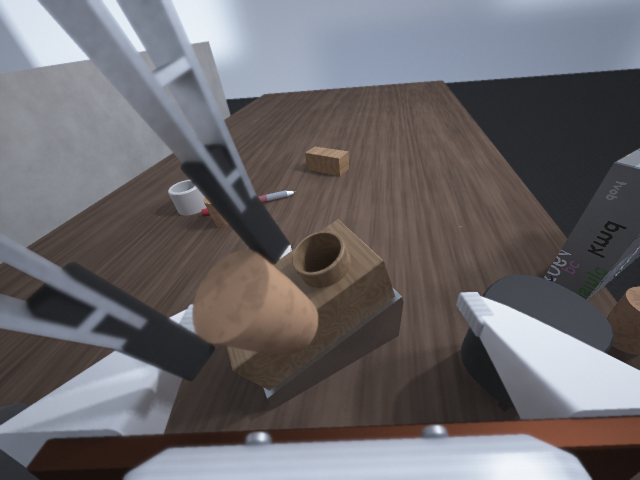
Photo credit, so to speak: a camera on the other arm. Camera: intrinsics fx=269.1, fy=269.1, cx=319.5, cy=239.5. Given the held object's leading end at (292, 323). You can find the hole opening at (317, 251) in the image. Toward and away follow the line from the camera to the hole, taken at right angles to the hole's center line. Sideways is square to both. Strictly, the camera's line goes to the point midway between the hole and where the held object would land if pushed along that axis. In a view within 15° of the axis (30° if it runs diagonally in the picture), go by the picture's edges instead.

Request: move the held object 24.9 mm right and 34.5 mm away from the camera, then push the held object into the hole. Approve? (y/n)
No. Tilt the held object's tail end 10° right and 5° away from the camera, pivoting on its leading end. Then make that move, and slide it straight in.
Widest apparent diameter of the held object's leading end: 60 px
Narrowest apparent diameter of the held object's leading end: 47 px
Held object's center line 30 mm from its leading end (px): (233, 295)
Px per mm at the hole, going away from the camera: 1.5
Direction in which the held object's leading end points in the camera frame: [0.44, 0.49, 0.75]
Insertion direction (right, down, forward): [0.35, 0.64, 0.69]
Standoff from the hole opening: 13.3 mm
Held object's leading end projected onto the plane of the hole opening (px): (307, 338)
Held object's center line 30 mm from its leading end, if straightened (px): (246, 276)
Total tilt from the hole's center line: 11°
